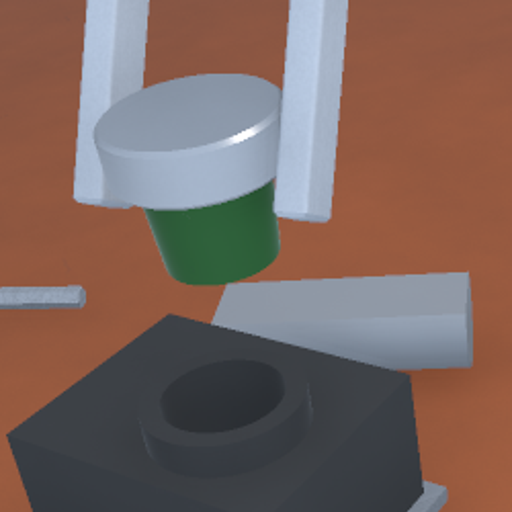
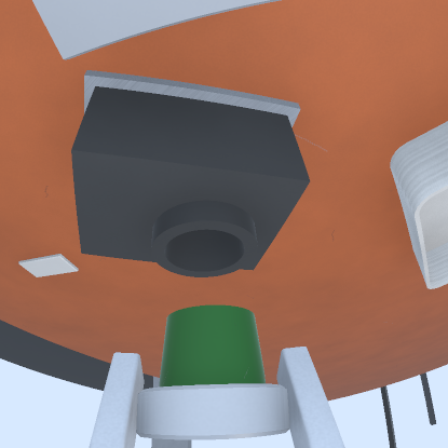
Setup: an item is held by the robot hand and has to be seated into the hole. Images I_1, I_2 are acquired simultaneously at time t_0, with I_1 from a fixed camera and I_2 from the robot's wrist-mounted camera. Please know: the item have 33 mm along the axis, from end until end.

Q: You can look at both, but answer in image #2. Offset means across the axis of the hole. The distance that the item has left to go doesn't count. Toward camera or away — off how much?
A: 10.5 mm toward the camera.
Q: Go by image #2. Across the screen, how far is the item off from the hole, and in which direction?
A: 1.1 mm to the right
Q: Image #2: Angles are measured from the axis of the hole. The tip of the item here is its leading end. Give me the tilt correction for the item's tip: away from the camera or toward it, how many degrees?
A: Away from the camera, 3°
